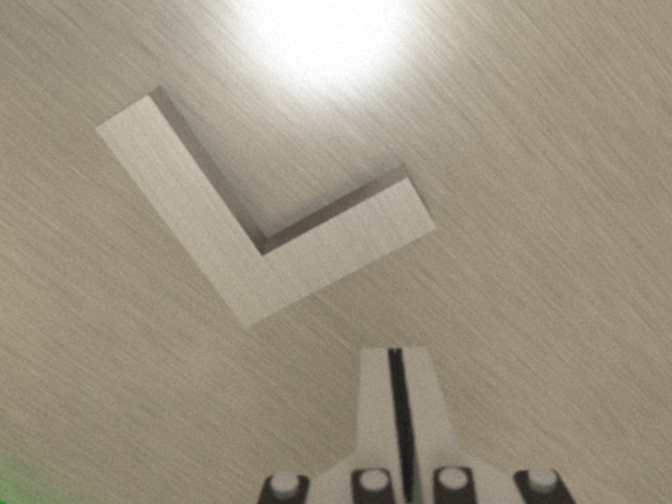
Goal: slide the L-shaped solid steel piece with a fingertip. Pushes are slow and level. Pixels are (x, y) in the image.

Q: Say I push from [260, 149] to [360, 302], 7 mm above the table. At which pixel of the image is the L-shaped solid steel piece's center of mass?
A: [263, 220]

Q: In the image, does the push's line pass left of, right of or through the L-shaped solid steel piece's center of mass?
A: Right of it

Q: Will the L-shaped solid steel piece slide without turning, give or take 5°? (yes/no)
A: no
